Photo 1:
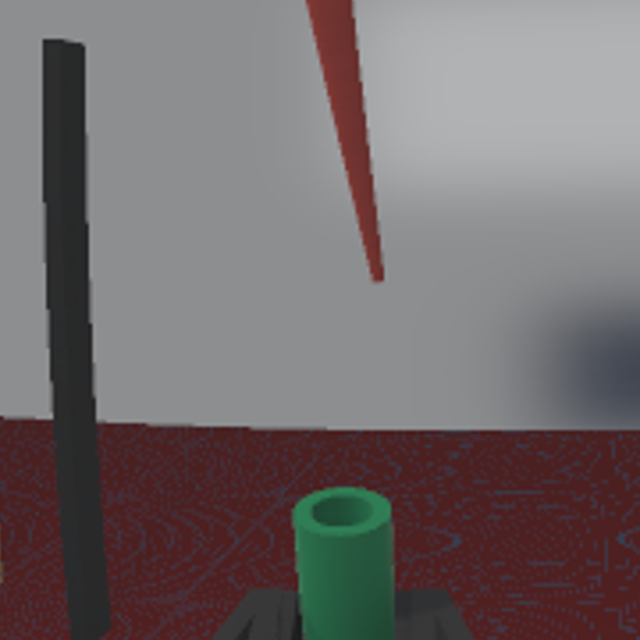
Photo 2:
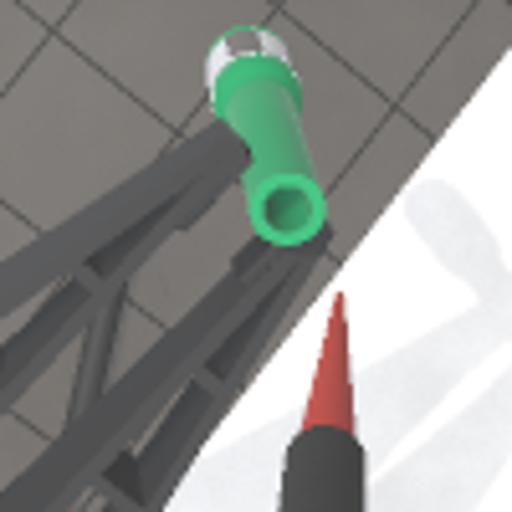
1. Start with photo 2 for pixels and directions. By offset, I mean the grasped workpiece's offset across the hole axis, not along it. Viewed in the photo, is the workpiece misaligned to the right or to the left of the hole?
Right

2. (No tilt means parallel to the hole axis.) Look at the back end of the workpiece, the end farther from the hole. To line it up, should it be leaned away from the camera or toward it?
Away

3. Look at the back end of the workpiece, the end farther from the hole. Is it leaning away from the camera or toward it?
Toward it

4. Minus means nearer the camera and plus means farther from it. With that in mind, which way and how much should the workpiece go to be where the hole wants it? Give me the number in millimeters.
-3.7 mm

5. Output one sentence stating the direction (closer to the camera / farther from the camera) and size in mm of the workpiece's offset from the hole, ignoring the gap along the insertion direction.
The workpiece is 3.7 mm farther from the camera.

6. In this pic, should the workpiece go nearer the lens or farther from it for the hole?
Nearer

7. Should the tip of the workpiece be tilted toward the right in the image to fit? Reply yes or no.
no

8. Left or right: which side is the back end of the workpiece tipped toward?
Left
